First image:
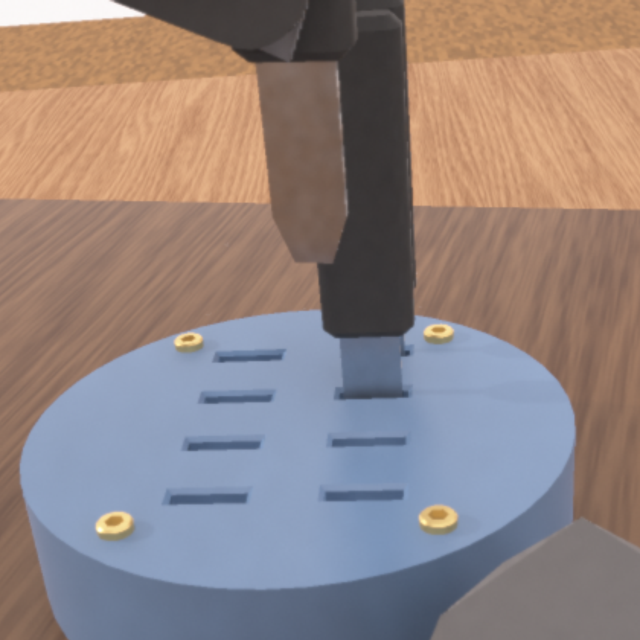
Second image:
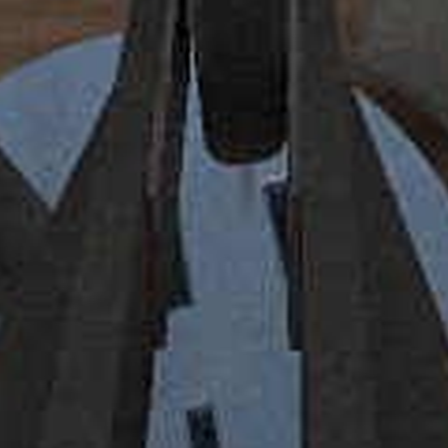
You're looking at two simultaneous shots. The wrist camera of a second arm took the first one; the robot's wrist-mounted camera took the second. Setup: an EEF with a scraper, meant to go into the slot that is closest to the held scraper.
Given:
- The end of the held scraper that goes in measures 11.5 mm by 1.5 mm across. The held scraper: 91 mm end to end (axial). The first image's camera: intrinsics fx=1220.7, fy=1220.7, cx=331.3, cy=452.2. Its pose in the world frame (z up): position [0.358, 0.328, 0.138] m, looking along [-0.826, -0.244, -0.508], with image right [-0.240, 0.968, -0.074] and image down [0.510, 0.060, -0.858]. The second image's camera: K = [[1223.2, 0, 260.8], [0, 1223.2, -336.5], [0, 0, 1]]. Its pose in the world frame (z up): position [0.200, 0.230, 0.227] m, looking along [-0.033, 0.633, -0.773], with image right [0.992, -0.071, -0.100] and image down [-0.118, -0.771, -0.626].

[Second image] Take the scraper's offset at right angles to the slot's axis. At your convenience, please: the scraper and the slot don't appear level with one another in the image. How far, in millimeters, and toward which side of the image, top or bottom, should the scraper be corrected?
Toward the top, 6 mm
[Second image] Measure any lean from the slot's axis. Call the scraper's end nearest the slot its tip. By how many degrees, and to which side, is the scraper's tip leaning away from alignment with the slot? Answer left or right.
5 degrees, left
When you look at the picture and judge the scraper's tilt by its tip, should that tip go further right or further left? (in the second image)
The tip should go further right.
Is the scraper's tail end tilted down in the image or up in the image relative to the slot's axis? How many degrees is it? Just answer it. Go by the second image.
up, 2°
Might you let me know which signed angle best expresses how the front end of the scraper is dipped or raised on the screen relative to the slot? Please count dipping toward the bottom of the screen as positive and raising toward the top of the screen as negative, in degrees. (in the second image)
+2°
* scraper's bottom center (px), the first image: (314,261)
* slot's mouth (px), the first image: (363,492)
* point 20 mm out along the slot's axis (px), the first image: (355,388)
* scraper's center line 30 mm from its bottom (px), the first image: (297,73)
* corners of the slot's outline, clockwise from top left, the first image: (324,487), (403,485), (402,497), (322,498)
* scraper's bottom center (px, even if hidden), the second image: (243,187)
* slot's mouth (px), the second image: (285,224)
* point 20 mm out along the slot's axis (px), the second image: (273,186)
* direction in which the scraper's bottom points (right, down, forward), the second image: [0.01, 0.65, 0.76]
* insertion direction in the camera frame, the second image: [0.10, 0.63, 0.77]
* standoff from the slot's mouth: 41 mm
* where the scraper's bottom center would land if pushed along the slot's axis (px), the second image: (273,267)
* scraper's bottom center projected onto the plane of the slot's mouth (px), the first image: (333,483)
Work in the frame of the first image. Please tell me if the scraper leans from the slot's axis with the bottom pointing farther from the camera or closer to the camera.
farther
